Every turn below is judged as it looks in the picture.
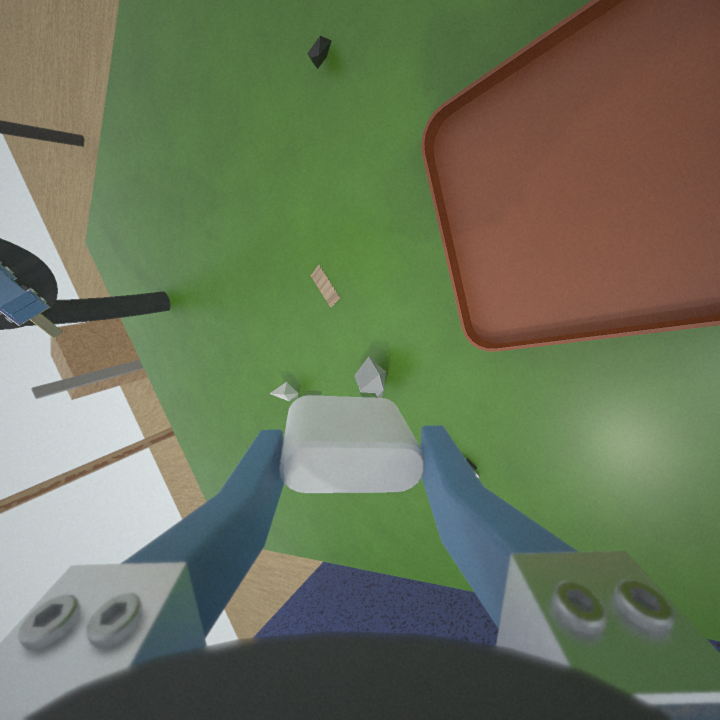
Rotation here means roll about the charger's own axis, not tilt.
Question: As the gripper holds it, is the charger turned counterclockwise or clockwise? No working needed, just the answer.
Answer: clockwise

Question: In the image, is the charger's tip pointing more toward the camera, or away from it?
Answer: away

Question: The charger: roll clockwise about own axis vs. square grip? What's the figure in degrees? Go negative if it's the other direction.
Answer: 7
